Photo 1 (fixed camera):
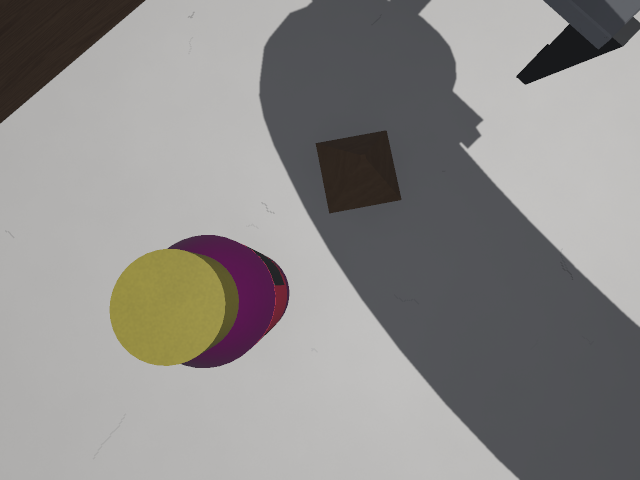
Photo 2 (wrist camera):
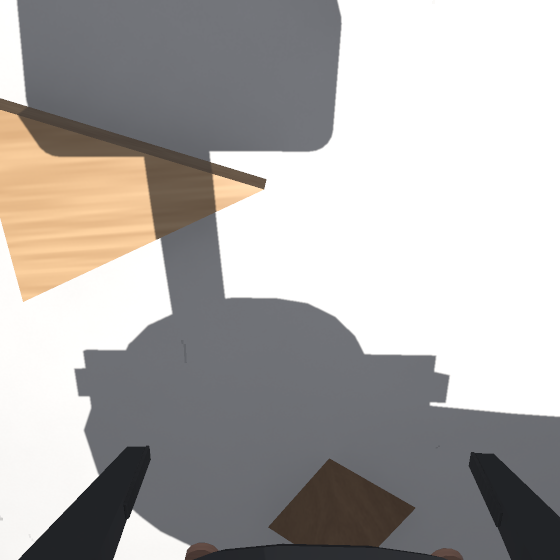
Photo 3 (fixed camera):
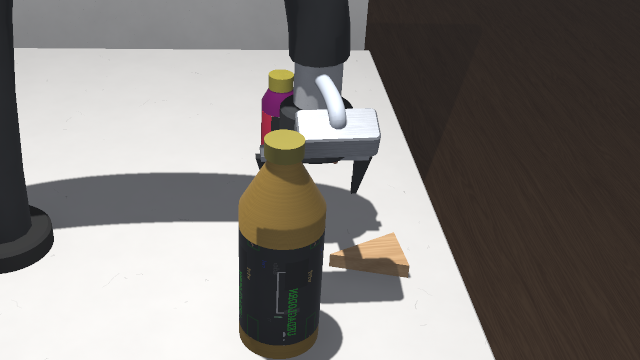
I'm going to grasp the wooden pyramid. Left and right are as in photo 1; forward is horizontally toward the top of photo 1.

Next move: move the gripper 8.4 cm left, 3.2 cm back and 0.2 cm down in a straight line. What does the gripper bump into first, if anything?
Nothing
